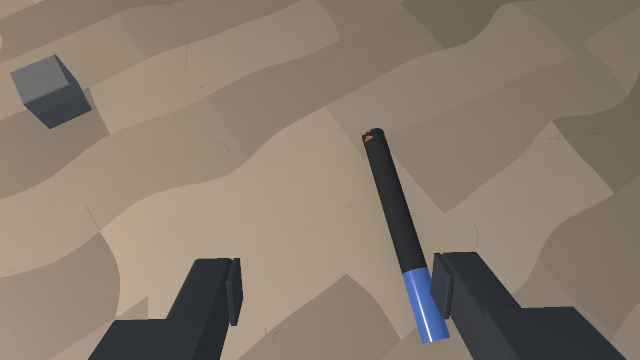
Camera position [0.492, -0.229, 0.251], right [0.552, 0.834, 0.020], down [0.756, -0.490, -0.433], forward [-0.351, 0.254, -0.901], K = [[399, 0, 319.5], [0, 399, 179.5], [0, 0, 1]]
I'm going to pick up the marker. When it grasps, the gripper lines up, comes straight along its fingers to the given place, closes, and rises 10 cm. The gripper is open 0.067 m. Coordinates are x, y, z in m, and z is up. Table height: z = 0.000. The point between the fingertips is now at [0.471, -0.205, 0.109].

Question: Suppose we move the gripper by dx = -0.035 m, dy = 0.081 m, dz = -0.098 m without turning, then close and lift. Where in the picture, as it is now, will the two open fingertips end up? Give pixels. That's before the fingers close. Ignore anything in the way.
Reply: [348, 195] and [450, 193]

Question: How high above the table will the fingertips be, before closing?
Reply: 0.011 m

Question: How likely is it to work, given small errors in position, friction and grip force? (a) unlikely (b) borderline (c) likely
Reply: c
